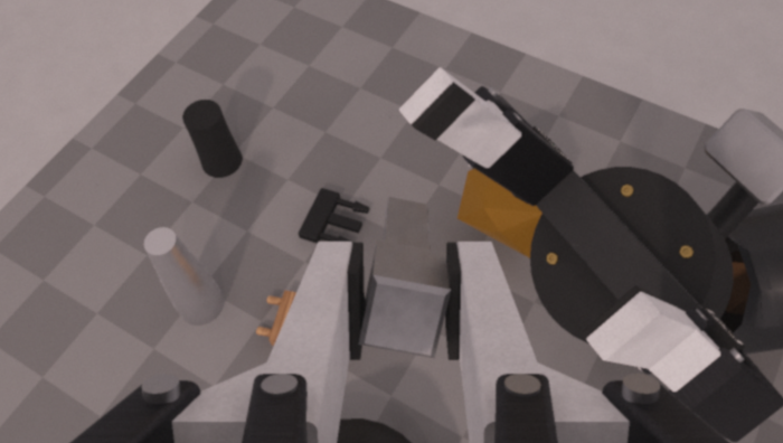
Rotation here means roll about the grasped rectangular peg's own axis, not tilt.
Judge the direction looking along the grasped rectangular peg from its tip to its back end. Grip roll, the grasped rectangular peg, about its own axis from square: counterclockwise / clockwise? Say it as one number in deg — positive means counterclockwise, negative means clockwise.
12
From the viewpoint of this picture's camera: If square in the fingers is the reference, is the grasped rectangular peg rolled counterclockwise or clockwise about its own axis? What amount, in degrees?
Clockwise, 12 deg
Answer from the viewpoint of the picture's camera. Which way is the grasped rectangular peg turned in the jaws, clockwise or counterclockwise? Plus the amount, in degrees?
Clockwise, 12 deg
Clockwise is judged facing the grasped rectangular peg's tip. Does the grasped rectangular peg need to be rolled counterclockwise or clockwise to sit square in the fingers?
Clockwise
